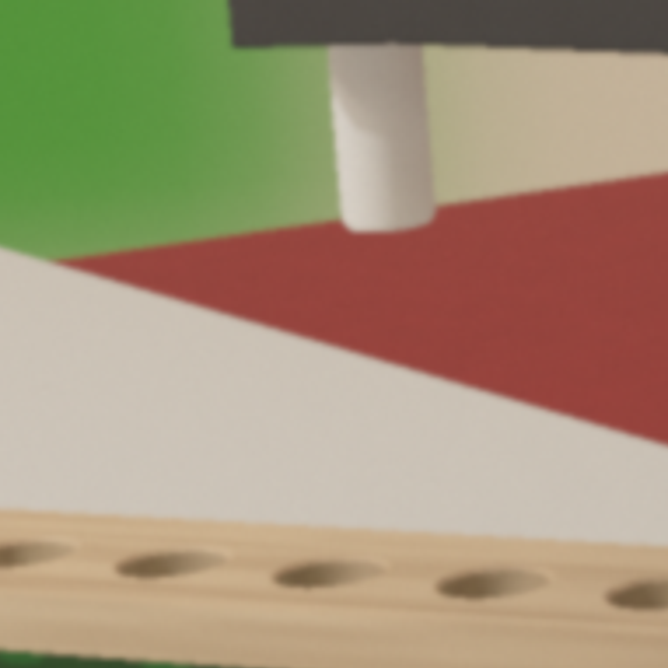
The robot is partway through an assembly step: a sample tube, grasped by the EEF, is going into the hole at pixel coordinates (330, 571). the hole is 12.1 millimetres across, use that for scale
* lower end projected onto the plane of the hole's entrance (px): (412, 588)
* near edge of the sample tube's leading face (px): (391, 230)
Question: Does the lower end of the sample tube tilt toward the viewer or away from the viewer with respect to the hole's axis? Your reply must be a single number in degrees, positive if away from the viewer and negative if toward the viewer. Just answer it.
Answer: 2
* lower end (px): (389, 222)
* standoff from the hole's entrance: 40.8 mm
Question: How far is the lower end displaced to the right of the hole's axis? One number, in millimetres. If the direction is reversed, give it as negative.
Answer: 8.7
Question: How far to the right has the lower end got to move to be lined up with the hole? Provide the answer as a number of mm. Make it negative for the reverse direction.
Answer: -8.7
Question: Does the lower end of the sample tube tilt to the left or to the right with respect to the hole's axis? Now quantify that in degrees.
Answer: 1° right
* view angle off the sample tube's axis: 79°
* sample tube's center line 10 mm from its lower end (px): (382, 132)
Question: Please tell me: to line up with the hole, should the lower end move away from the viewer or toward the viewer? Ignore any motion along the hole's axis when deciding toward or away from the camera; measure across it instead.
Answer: away
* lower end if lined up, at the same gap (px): (307, 214)
